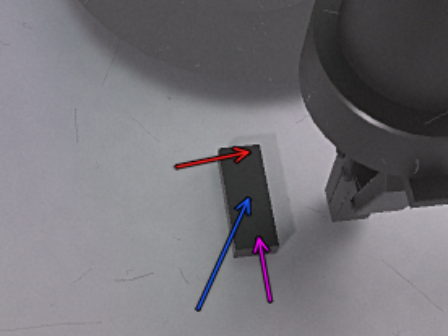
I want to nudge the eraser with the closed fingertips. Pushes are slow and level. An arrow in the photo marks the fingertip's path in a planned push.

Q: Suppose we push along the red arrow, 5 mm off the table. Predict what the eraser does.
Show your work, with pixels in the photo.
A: The push goes from (176, 166) to (247, 152).
In the photo, it goes mostly right.
The center of mass is at (246, 199).
The push's line passes above the center of mass.
Pushing right, above the center of mass, turns it clockwise.
Answer: It slides, and turns clockwise by about 40° (seen from above).
